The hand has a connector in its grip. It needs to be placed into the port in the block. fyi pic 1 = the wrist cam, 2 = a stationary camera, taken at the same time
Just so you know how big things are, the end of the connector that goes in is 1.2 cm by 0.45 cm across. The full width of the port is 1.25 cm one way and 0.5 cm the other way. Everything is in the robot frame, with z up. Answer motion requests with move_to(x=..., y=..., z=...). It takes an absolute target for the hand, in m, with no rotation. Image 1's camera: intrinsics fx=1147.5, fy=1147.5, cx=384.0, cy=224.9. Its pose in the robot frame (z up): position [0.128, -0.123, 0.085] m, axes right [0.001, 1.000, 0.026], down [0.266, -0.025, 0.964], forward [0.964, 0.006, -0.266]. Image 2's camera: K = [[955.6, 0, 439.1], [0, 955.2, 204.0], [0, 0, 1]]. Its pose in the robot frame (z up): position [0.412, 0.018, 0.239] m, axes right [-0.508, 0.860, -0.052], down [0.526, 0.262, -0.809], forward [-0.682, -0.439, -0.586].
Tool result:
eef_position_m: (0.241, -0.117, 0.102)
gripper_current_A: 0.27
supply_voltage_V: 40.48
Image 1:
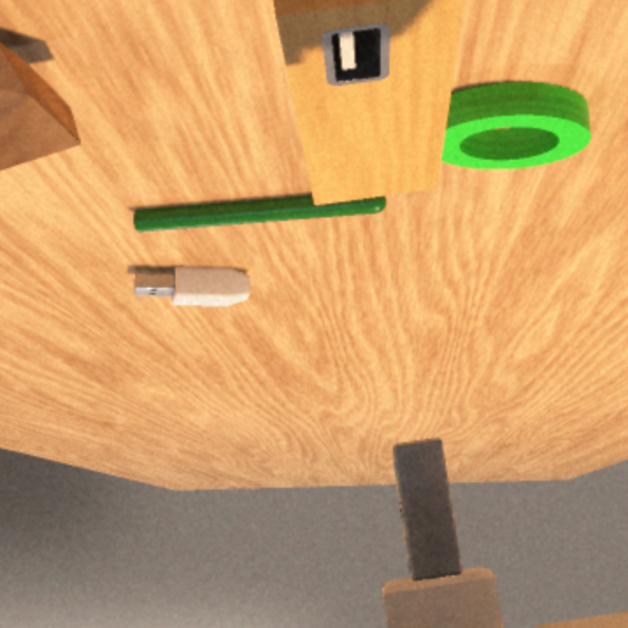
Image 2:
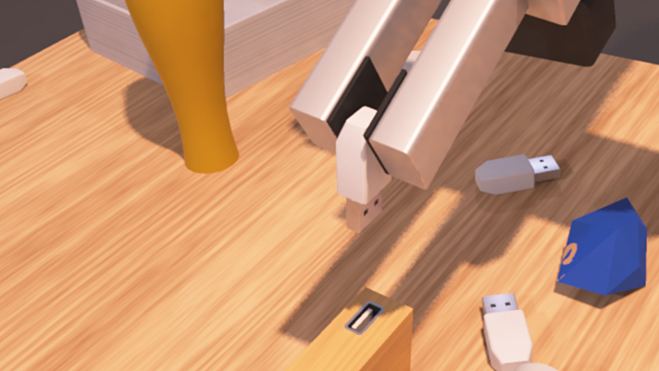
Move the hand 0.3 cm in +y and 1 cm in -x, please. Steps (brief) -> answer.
Now at (0.241, -0.117, 0.102)
Move by (-0.010, 0.003, 0.000)
x: 0.241 - 0.010 = 0.231
y: -0.117 + 0.003 = -0.114
z: 0.102 + 0.000 = 0.102
=> move_to(x=0.231, y=-0.114, z=0.102)

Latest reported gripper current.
0.27 A
